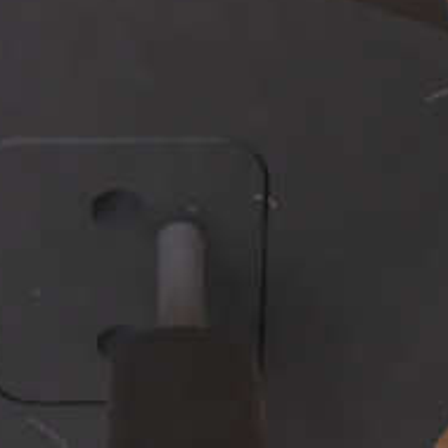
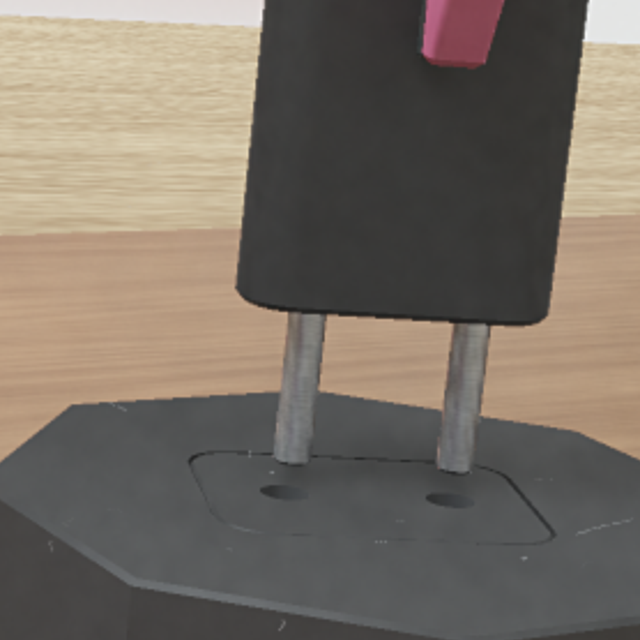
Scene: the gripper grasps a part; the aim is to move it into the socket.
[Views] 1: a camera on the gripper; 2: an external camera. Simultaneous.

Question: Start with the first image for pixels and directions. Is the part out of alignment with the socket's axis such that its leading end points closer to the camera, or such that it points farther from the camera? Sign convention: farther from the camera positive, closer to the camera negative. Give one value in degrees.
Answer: 0
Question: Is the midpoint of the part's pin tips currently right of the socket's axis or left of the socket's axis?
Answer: right
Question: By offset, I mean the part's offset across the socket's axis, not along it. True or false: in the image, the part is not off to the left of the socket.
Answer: True
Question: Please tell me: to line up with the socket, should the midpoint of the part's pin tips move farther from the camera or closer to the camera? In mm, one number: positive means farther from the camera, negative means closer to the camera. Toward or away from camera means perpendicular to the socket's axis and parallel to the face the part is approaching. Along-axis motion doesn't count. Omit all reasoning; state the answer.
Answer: -2
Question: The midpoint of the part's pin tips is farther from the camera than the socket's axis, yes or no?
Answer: yes
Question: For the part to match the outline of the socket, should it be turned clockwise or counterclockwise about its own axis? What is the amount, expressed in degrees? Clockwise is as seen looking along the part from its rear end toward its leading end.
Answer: counterclockwise, 1°
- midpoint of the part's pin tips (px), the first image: (179, 303)
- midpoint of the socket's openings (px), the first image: (120, 279)
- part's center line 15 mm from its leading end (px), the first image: (182, 425)
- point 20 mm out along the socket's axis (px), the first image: (115, 443)
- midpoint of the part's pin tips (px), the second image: (373, 466)
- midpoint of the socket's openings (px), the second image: (368, 496)
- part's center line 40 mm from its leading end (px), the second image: (413, 119)
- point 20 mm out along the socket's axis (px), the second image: (388, 322)
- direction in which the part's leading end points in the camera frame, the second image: [-0.10, 0.96, 0.24]
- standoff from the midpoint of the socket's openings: 2 mm
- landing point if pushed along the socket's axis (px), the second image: (371, 480)
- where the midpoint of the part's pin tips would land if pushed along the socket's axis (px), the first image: (179, 290)
